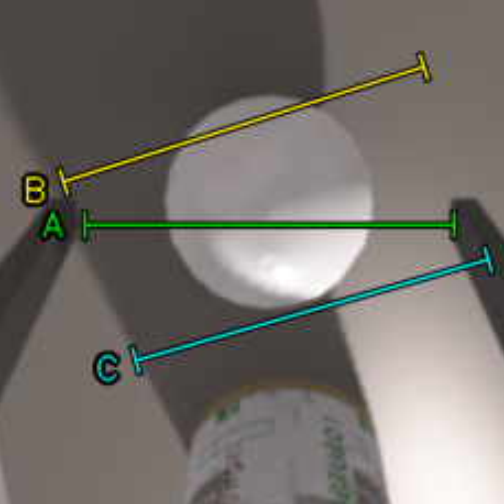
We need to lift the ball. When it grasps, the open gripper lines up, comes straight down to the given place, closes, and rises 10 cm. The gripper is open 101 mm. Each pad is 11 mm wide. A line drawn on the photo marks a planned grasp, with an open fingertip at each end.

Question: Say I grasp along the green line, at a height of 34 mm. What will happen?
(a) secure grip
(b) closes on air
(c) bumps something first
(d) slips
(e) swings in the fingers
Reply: a
